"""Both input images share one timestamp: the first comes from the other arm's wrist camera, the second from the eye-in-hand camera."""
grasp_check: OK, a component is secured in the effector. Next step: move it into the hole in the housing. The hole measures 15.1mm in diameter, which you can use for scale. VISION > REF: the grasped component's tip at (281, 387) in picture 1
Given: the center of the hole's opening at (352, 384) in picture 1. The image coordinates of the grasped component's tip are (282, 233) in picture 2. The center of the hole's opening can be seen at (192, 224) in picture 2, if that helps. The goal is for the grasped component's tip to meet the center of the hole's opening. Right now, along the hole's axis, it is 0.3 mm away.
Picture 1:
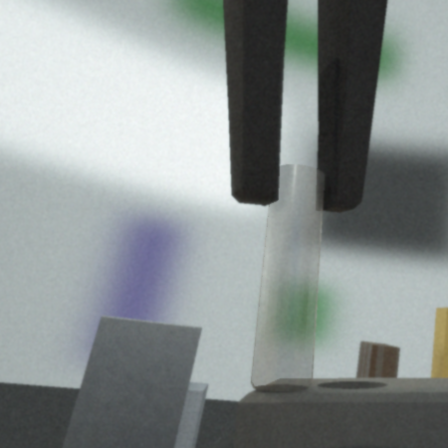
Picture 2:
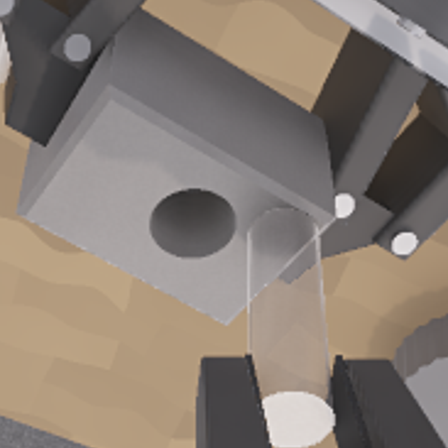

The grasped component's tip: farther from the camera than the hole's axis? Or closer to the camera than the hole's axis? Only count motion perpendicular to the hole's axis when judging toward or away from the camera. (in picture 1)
Closer
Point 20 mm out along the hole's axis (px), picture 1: (353, 290)
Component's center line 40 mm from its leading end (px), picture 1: (296, 195)
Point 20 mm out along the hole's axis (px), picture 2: (191, 300)
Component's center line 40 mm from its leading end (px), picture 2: (290, 396)
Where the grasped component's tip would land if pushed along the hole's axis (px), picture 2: (282, 232)
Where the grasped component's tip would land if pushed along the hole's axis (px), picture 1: (281, 389)
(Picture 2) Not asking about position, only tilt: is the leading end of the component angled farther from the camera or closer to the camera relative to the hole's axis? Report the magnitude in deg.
Farther, 1 degree
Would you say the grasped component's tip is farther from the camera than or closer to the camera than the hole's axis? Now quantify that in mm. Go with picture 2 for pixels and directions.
Farther, 3 mm
